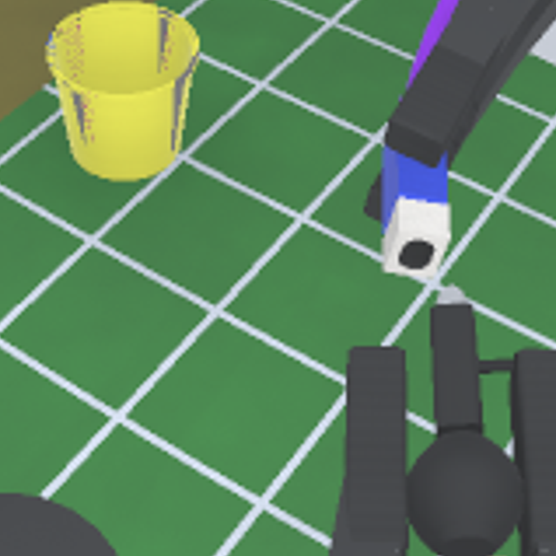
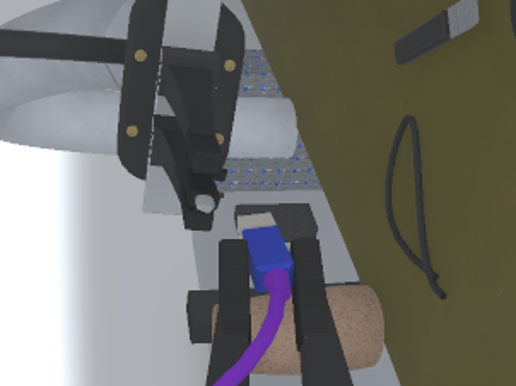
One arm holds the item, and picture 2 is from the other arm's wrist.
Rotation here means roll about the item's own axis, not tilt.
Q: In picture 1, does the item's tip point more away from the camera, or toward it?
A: Away
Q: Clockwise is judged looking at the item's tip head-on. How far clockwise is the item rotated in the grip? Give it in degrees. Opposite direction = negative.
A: 9
